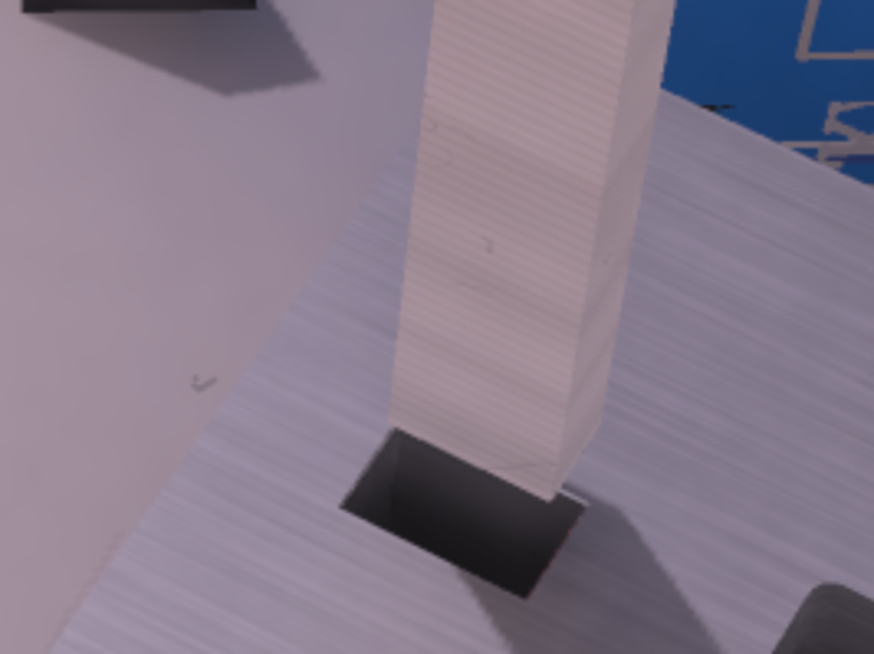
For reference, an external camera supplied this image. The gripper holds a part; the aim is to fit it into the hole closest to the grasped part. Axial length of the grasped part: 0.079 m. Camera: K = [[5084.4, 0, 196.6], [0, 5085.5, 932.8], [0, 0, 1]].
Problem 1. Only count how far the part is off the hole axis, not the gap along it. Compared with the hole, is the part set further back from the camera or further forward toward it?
Further back
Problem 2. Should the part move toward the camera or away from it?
toward
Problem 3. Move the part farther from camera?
No
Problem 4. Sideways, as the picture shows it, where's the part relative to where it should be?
Too far right
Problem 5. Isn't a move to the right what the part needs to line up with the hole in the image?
No
